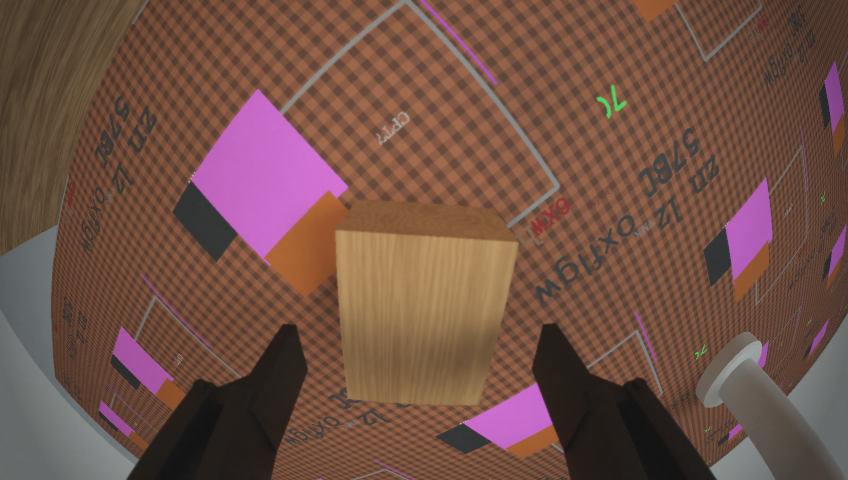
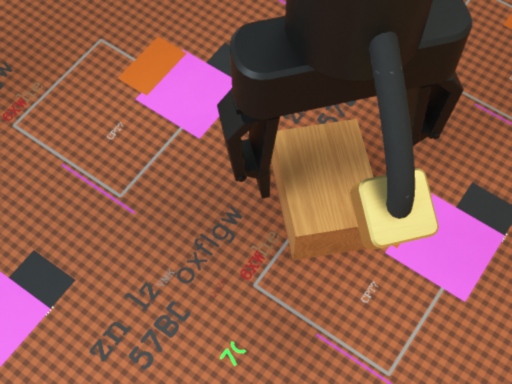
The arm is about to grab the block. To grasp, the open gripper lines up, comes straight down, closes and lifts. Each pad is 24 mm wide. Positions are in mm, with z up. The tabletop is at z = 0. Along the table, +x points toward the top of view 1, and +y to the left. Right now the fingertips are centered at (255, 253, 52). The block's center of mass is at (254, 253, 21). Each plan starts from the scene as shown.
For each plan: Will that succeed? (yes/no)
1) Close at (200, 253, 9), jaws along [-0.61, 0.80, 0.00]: no
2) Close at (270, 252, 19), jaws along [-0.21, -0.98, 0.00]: yes
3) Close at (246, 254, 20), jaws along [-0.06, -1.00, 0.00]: yes
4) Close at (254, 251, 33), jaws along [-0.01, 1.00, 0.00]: yes
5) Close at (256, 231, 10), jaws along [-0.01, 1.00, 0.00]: no
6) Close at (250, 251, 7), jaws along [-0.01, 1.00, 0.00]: yes
